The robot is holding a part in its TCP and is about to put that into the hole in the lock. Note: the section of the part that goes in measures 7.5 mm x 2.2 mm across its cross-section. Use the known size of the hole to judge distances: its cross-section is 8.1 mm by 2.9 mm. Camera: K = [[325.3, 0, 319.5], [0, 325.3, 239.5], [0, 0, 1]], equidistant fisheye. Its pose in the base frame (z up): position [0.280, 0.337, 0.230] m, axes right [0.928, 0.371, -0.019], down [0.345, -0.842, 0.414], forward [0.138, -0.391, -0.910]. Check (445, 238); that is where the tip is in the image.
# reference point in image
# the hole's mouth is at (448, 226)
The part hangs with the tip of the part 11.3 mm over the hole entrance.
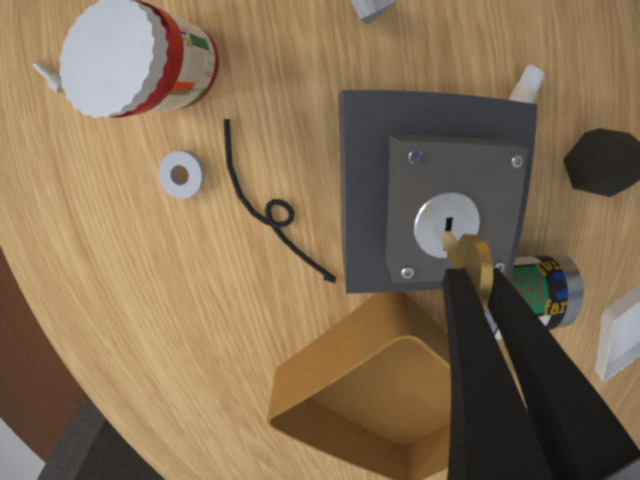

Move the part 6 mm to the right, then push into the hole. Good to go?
Not yet. Swing the part's rear end 6° to the right and 3° toward the bottom of the picture, pivoting on its tip. Then make that move, and push it straight in.

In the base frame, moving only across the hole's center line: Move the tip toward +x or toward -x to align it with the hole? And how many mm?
+x, 5 mm

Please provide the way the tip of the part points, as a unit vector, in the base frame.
[0.11, -0.01, -0.99]

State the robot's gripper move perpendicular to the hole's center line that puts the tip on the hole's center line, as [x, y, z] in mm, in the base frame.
[5.1, 2.0, 0.0]

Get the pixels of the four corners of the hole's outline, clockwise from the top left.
(446, 217), (453, 217), (450, 236), (444, 236)

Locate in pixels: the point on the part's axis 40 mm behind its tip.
(480, 296)

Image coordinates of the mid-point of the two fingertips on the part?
(469, 273)

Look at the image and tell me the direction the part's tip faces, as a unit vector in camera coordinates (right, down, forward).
[0.12, -0.37, 0.92]

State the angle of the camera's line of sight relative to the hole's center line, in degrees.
30°
